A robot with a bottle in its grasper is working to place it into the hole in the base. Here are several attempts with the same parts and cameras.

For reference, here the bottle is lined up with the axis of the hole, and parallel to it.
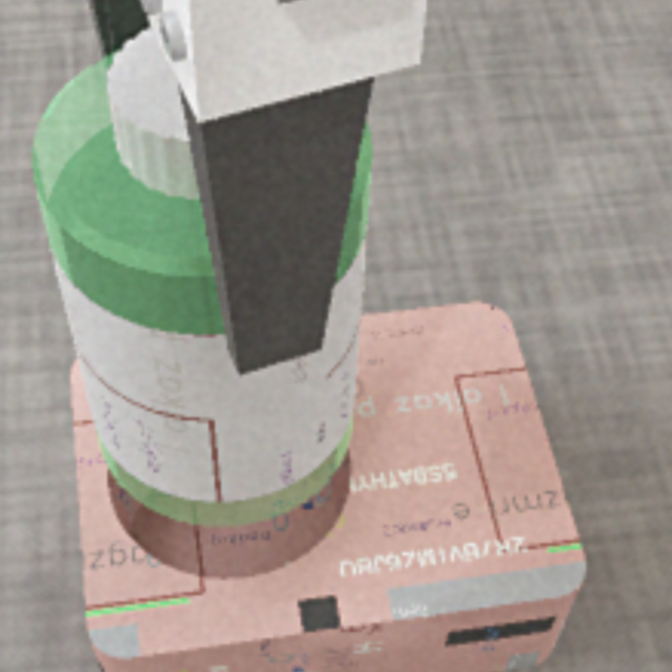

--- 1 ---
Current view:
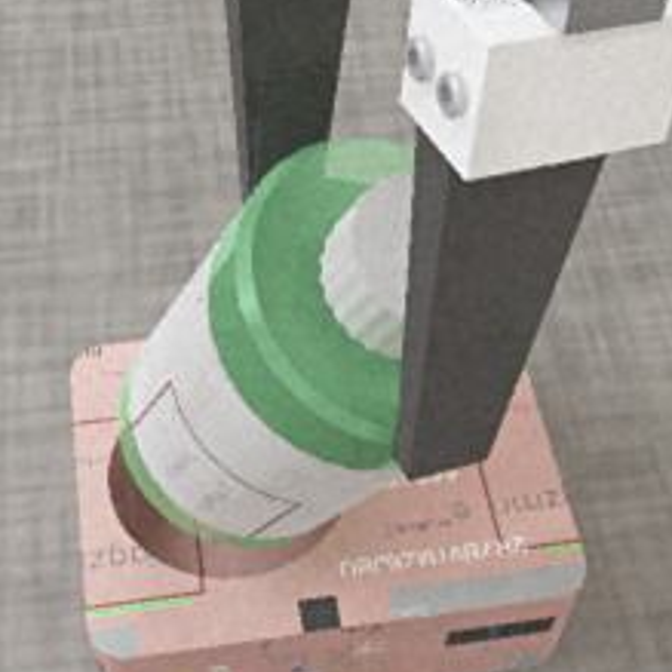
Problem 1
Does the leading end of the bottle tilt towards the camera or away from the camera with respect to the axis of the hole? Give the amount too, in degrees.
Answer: Away, 17°
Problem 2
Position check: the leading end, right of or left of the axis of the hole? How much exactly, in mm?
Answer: Right, 2.3 mm
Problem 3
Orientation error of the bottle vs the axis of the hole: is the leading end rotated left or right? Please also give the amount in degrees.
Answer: Left, 20°

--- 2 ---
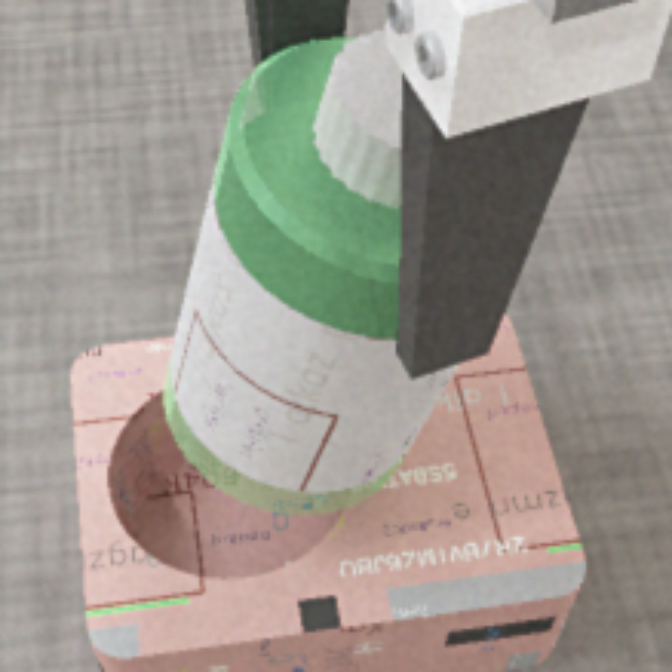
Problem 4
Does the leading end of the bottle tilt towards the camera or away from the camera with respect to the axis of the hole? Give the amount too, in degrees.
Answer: Away, 2°
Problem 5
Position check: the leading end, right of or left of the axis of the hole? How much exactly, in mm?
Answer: Right, 13.3 mm
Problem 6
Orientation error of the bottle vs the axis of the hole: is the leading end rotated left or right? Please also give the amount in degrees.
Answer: Left, 13°

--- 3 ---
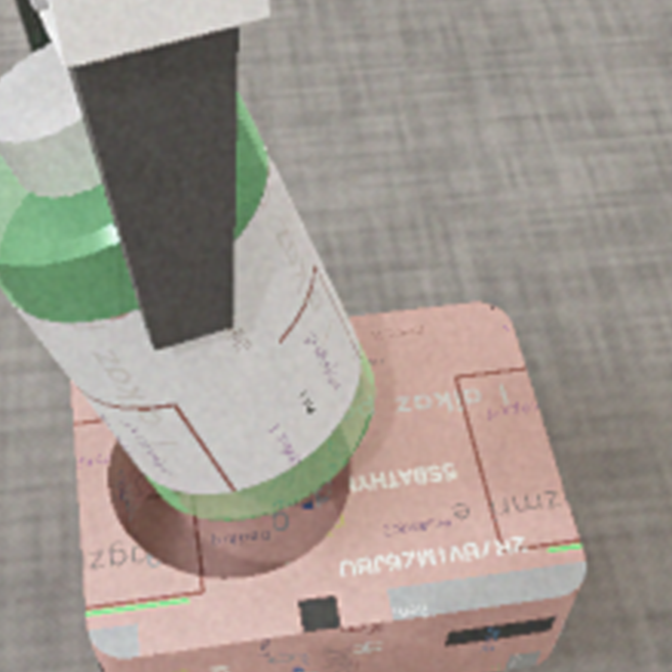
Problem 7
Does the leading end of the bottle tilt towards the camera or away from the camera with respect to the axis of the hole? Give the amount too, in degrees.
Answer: Towards, 7°
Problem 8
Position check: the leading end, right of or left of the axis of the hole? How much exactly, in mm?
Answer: Right, 7.5 mm
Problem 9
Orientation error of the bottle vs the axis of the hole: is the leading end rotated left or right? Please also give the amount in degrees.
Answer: Right, 20°

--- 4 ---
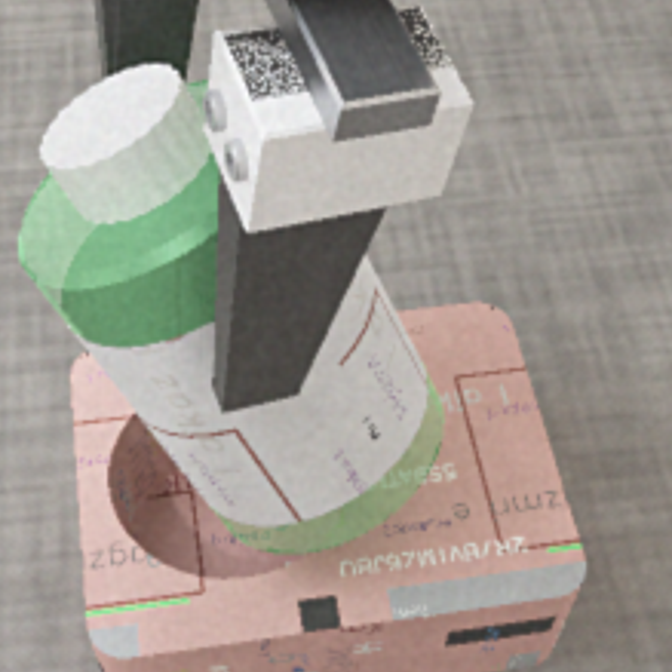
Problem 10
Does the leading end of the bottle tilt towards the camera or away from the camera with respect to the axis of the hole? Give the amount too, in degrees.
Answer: Towards, 11°
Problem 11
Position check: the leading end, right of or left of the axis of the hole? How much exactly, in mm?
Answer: Right, 22.3 mm
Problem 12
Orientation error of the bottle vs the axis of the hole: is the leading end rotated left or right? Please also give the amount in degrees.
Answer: Right, 25°

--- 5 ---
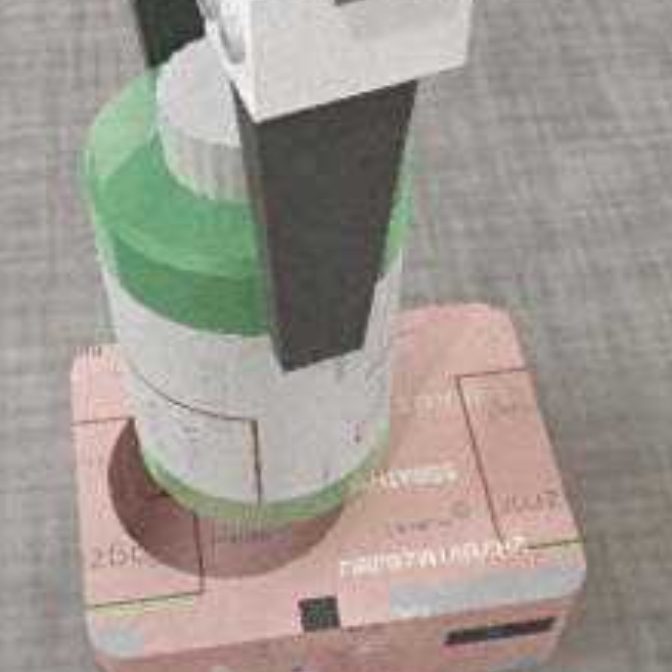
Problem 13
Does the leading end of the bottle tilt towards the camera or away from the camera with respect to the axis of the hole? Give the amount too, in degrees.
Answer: Towards, 1°
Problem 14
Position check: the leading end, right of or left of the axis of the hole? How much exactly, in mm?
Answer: Right, 8.1 mm
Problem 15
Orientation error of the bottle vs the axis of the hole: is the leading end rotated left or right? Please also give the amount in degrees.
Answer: Right, 1°

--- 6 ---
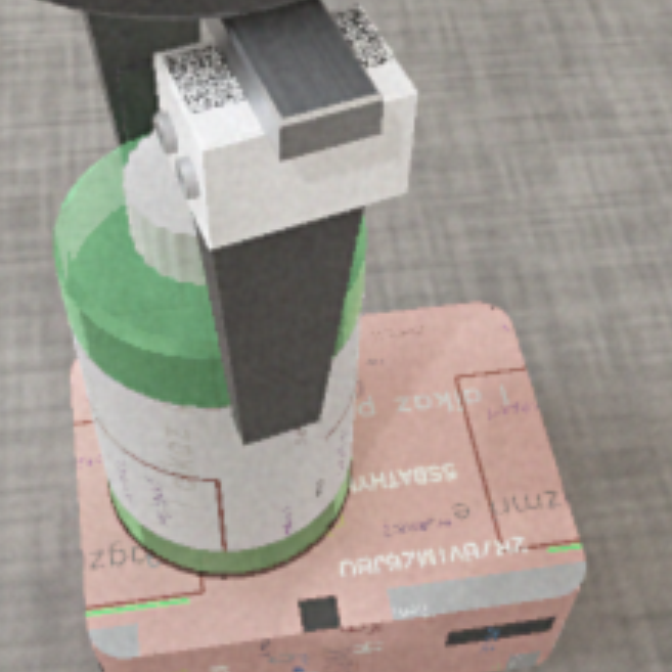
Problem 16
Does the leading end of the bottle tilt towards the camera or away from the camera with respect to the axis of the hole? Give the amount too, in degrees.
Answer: 0°
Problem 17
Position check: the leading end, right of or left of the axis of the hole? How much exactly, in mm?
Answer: Right, 0.1 mm
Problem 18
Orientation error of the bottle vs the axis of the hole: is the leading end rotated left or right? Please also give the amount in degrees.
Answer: 0°

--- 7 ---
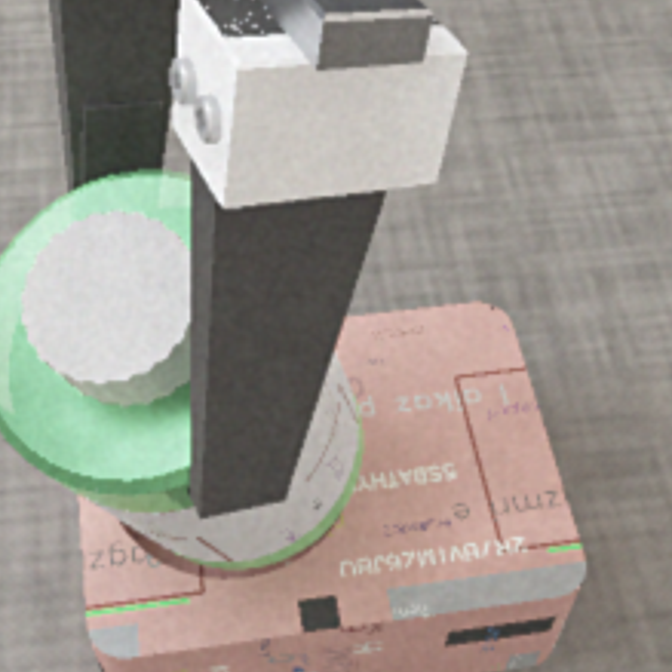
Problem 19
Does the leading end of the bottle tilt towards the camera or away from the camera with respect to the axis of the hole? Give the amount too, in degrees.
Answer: Away, 17°
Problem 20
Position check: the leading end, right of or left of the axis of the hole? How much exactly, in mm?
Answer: Right, 3.0 mm
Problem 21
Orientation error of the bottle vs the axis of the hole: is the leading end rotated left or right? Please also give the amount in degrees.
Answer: Right, 11°
